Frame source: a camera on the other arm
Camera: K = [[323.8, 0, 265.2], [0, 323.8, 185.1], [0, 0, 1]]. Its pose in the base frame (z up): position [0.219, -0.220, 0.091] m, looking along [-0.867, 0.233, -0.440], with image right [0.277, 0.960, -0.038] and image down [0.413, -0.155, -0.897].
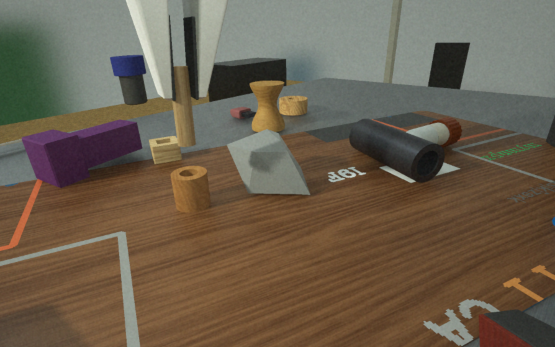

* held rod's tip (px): [187, 144]
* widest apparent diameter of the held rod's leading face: 18 px
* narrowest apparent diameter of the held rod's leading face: 5 px
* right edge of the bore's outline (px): [198, 171]
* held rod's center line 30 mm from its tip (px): [179, 83]
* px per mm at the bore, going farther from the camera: 0.7
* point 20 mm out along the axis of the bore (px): [183, 138]
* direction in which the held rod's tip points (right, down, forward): [0.02, 0.92, 0.39]
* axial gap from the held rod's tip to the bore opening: 19 mm
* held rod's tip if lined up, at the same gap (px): [183, 140]
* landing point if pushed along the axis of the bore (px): [192, 178]
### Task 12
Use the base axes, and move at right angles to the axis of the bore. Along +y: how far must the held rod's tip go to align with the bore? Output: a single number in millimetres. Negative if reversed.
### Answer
-1
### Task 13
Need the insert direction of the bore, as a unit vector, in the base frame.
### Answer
[0.00, 0.00, -1.00]
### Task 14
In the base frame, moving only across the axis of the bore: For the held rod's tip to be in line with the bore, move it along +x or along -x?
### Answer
-x
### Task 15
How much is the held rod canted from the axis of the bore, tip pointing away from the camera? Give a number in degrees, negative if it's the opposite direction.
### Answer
-3
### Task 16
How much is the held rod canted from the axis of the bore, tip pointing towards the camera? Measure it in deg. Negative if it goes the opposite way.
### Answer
3
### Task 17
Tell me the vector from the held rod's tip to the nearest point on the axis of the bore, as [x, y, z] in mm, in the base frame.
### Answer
[-7.9, -1.2, 0.0]
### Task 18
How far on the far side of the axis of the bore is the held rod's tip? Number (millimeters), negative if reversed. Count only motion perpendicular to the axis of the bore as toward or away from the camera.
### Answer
-8
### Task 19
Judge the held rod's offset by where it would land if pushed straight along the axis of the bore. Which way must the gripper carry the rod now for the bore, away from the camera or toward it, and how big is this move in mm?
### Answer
Away from the camera, 8 mm.
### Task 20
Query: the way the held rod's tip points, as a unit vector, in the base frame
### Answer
[0.04, -0.03, -1.00]
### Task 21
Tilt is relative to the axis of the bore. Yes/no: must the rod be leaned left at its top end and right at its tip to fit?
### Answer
yes
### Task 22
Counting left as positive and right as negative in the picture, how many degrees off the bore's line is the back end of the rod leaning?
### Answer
-2°
